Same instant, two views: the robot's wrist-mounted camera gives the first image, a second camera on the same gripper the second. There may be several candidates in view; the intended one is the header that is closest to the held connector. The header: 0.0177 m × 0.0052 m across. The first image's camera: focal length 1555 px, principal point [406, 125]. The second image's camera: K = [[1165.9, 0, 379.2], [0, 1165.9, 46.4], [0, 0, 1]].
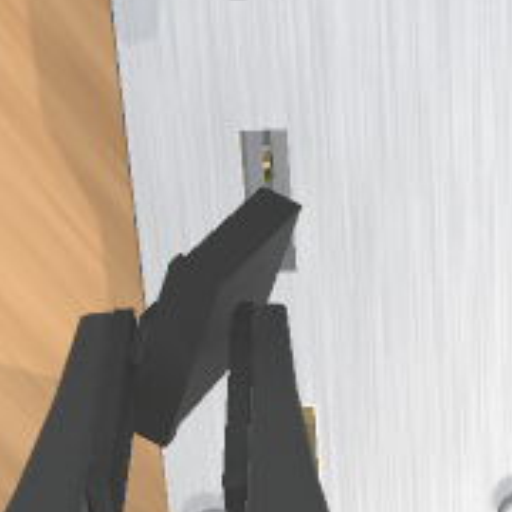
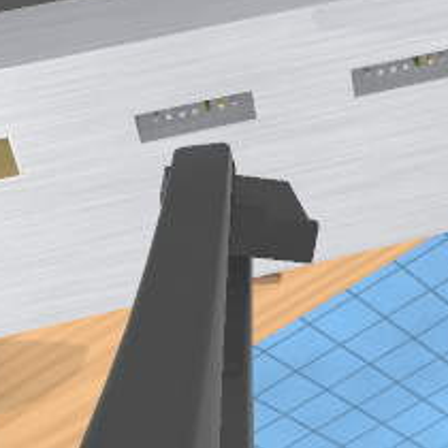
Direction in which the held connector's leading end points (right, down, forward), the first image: [0.32, -0.33, 0.89]

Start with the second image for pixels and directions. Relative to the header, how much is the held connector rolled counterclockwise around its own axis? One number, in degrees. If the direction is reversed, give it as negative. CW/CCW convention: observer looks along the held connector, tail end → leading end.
-22
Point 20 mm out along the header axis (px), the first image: [262, 287]
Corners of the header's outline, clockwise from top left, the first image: [239, 131], [286, 128], [296, 271], [251, 273]
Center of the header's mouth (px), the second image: [196, 117]

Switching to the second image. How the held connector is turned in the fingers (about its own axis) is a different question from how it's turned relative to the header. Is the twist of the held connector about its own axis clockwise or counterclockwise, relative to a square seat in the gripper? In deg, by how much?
Clockwise, 22°
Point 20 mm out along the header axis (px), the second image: [211, 199]
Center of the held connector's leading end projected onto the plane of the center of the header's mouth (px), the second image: [209, 112]
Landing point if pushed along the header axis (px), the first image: [265, 186]
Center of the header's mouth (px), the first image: [268, 202]

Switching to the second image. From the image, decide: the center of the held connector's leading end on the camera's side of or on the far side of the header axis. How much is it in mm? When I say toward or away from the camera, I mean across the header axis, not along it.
Camera's side, 0.3 mm

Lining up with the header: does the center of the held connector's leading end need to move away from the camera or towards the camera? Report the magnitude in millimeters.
Away, 0.3 mm

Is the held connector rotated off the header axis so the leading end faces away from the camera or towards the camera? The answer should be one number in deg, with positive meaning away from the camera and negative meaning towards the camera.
21

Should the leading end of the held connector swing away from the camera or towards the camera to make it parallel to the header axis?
Towards
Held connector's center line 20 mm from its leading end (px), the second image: [240, 234]
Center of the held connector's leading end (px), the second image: [224, 188]

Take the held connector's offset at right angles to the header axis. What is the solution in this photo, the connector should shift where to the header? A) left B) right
A

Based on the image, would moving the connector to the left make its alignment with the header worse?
No
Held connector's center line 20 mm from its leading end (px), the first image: [169, 355]
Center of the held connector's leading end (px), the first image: [259, 263]

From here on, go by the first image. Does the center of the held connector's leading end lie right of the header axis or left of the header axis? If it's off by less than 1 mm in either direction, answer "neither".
neither
